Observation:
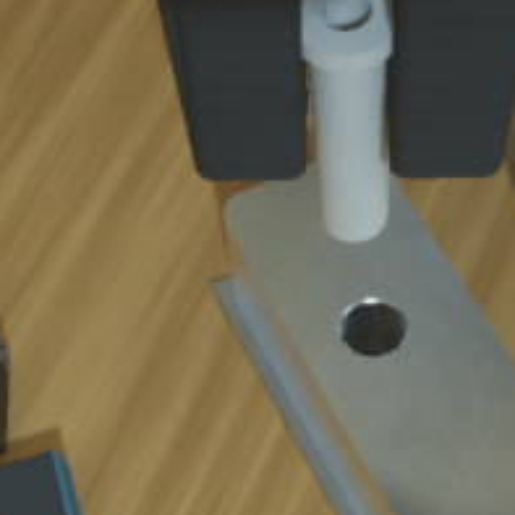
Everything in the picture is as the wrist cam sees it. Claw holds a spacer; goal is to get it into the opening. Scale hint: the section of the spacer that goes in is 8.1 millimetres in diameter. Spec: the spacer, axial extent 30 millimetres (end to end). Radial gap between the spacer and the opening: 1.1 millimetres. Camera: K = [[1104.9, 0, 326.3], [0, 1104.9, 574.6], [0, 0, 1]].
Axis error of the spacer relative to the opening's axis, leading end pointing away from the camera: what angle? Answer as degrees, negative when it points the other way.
3
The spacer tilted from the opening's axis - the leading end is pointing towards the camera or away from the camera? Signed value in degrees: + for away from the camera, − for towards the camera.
3
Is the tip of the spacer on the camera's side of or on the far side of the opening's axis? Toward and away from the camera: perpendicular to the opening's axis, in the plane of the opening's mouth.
camera's side
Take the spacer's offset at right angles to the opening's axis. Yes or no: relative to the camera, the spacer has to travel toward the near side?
No
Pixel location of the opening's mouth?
(373, 327)
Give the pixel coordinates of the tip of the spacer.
(354, 213)
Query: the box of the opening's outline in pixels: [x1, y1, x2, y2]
[340, 300, 406, 355]
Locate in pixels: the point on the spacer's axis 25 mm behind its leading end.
(347, 51)
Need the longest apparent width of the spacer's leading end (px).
67 px
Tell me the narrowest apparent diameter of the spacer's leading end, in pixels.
56 px
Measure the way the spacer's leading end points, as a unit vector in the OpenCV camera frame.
[0.05, 0.33, 0.94]
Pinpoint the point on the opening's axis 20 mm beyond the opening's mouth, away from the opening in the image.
(375, 243)
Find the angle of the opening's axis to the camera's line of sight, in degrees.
35 deg
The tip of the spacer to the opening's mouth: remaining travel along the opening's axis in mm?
39 mm
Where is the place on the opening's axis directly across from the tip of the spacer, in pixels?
(378, 144)
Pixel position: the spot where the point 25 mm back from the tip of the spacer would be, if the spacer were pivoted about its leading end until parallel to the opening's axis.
(354, 41)
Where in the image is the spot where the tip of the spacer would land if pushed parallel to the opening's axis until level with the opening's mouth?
(353, 386)
